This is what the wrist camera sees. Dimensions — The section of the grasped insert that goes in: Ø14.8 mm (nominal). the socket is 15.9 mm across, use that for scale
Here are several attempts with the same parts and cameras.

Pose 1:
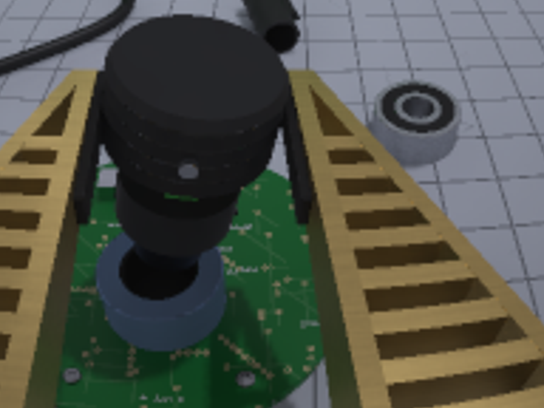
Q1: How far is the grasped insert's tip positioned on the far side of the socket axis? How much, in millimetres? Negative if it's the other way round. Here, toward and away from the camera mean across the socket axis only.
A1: 2

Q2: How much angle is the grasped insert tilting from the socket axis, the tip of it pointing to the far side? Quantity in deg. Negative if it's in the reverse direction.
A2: 3

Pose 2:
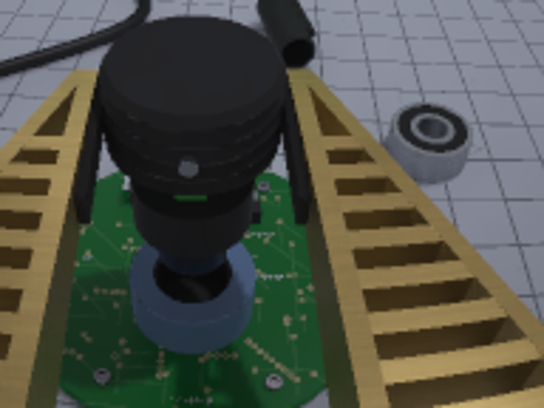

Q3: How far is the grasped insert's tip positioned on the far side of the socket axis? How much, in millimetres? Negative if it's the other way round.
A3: 0

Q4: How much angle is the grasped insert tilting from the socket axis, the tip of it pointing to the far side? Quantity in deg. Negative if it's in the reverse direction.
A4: 0

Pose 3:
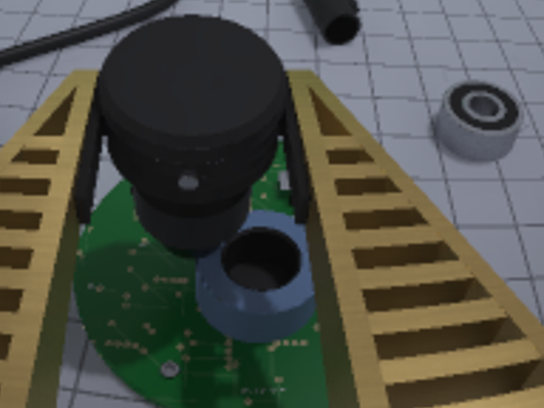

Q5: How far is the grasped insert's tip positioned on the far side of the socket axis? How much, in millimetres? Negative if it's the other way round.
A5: 5

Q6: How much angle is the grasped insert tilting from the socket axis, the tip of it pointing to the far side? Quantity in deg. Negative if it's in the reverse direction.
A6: 6

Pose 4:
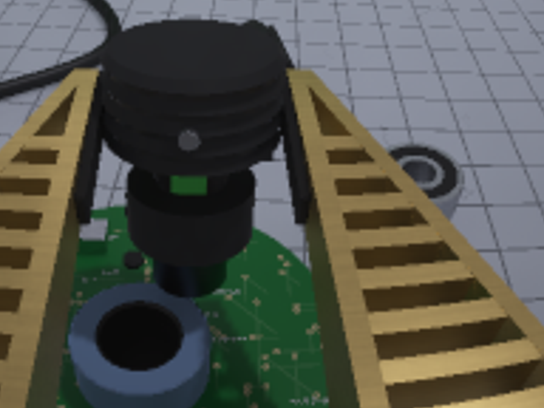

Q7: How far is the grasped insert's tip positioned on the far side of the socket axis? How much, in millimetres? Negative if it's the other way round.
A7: 10

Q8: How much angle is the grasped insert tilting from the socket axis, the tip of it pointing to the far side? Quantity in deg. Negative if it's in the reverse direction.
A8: -10
